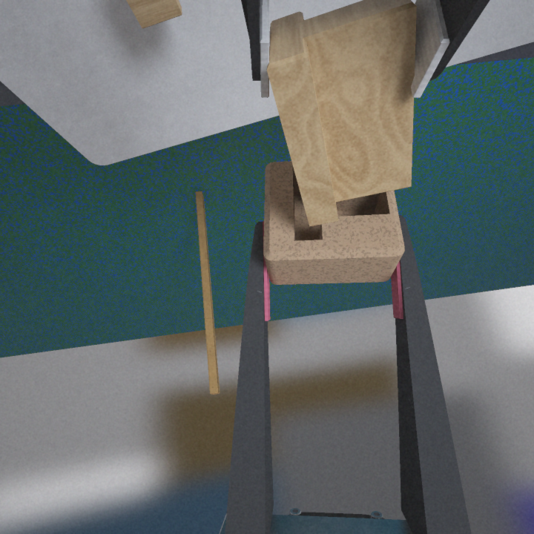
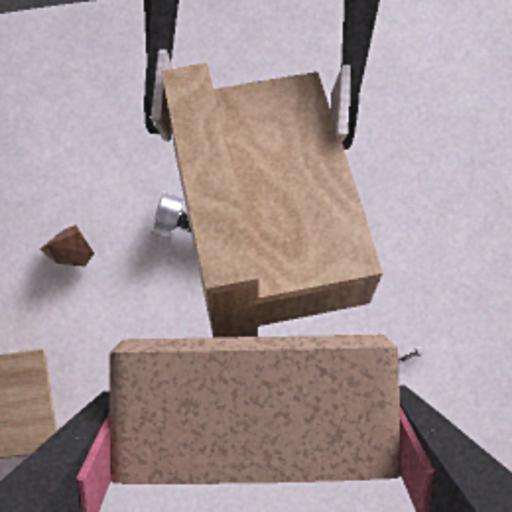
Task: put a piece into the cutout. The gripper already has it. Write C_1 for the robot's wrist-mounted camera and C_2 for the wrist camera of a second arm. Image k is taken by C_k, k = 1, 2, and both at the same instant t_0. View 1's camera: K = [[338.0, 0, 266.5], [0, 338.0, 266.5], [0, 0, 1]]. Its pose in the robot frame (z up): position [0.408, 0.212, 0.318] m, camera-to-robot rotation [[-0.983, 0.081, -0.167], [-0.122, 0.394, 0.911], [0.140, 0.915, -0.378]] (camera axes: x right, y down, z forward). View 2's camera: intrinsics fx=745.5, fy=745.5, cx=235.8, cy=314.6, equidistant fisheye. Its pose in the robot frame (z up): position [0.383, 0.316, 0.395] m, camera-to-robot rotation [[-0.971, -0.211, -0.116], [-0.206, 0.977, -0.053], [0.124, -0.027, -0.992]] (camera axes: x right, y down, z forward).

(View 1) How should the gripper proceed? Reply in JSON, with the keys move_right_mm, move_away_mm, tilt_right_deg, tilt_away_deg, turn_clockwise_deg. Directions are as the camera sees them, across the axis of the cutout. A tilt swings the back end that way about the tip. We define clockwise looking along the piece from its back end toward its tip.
{"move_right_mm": -4.6, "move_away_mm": -1.2, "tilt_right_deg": 14, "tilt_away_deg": -11, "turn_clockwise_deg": 2}
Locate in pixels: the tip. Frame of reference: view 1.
[355, 185]
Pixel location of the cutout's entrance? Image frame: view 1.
[339, 199]
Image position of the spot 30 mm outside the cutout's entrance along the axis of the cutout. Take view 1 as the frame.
[348, 135]
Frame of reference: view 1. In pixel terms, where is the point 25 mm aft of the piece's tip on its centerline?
[346, 118]
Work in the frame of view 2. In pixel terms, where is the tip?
[296, 308]
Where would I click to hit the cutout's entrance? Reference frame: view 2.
[272, 344]
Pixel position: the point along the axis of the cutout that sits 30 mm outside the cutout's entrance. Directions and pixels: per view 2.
[269, 194]
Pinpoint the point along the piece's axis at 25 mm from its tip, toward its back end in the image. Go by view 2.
[268, 198]
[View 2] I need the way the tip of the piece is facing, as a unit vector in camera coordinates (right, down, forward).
[0.20, 0.92, -0.34]
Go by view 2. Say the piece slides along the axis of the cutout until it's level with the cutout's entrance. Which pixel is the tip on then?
[296, 343]
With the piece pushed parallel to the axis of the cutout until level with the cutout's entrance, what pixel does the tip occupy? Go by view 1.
[352, 198]
